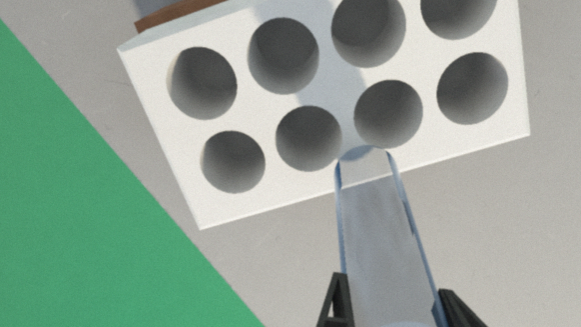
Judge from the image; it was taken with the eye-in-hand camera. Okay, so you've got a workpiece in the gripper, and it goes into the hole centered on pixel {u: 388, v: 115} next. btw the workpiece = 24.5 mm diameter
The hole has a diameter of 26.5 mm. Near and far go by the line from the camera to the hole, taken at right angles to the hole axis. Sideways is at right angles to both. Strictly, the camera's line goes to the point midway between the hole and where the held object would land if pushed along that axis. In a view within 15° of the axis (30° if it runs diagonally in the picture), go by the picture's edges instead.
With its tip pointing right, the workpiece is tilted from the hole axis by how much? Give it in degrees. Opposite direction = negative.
+2
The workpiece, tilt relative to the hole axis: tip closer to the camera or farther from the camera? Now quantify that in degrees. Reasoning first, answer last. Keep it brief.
Tip at [365, 174]
50 mm back along its center line: [378, 243]
If it were straight, that would be at [381, 236]
The difference has a component of 5.6 px farther from the camera
At about 2.89 px/mm, that's 5.6 / 2.89 = 1.9 mm
Its back end leans asin(1.9 / 50) = 2° that way, so its tip points closer to the camera
Final answer: 2° closer
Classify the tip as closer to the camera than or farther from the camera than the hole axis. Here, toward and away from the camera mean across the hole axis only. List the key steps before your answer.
Tip at [365, 174], hole at [388, 115]
Gap along the axis ≈ 11.7 mm
Pushed straight in, it lands at [362, 163]
Its miss has a component of 35.6 px farther from the camera
Scale that way ≈ 2.47 px/mm
Offset = 35.6 / 2.47 = 14.4 mm
Final answer: farther
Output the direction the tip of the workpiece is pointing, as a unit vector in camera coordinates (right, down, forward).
[0.02, -0.56, 0.82]
